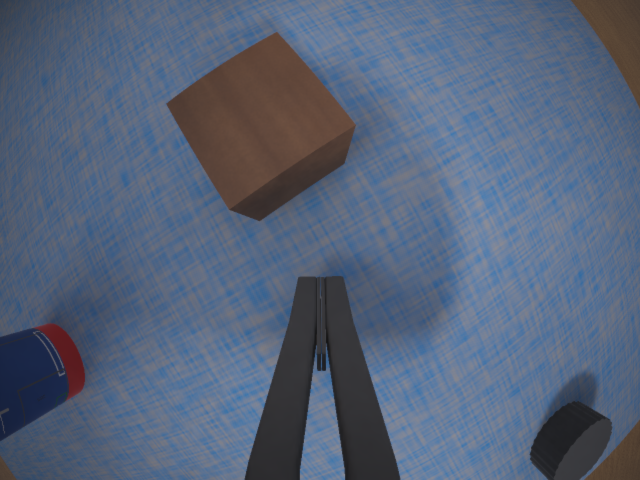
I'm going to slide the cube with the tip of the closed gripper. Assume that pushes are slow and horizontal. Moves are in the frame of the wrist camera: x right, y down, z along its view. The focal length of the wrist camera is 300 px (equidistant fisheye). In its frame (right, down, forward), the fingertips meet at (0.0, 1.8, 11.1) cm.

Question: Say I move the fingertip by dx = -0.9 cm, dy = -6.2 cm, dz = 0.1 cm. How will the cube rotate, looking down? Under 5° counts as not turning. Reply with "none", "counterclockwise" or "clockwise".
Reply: counterclockwise

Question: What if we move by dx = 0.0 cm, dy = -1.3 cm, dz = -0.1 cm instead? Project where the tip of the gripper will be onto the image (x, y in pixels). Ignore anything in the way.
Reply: (320, 253)
